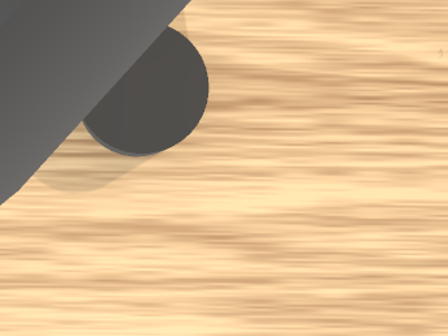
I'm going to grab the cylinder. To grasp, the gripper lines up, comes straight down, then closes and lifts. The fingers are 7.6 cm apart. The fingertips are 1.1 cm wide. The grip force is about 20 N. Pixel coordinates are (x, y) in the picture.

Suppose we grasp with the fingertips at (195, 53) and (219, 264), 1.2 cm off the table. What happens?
A finger hits the cylinder on the way in.
